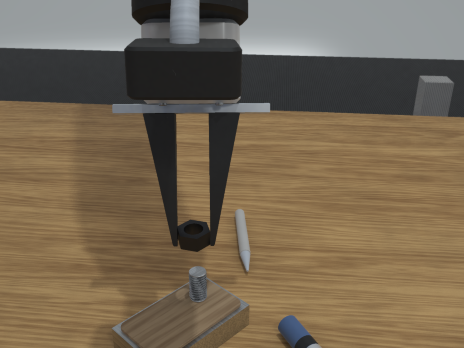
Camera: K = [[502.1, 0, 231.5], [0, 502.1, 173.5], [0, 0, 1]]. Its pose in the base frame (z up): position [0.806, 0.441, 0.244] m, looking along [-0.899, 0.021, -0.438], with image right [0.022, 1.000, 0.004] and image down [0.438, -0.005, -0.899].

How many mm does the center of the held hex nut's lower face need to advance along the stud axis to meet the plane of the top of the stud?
22.5 mm
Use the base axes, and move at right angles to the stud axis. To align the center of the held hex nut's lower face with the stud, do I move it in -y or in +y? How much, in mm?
+y, 1.6 mm
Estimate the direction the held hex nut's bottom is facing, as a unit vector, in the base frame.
[-0.04, 0.01, -1.00]
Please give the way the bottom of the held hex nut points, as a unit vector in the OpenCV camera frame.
[0.01, 0.88, 0.48]
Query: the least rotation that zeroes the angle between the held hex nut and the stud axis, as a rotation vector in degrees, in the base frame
[-1, -2, 0]
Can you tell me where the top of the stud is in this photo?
[197, 271]
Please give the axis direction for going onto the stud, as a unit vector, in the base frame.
[0.00, 0.00, -1.00]
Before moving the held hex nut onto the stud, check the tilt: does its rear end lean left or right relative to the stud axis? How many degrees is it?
Left, 1 degree
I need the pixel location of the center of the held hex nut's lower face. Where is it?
[194, 242]
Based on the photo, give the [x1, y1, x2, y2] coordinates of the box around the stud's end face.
[188, 266, 206, 276]
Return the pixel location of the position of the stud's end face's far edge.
[197, 265]
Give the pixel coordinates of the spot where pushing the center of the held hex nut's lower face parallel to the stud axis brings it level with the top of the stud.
[195, 270]
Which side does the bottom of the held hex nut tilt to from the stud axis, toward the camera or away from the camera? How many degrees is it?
Away, 2 degrees
